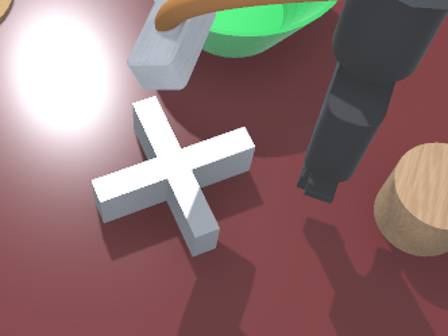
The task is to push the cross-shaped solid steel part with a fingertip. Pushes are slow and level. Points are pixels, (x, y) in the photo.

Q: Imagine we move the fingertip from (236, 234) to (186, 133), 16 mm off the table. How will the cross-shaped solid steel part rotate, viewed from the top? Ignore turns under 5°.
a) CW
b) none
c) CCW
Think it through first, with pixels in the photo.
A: In the photo, it goes mostly up.
The center of mass is at (173, 175).
The push's line passes right of the center of mass.
Pushing up, right of the center of mass, turns it counterclockwise.
Answer: c
